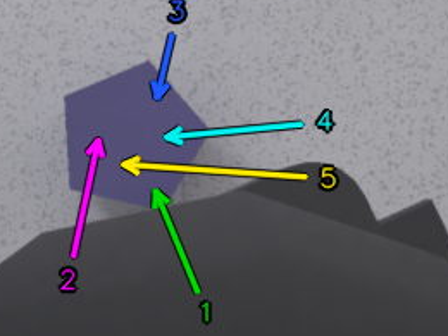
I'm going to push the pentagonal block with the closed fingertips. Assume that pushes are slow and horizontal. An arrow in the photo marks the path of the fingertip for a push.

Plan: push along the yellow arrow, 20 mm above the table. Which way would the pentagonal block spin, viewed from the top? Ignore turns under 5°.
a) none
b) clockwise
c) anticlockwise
b
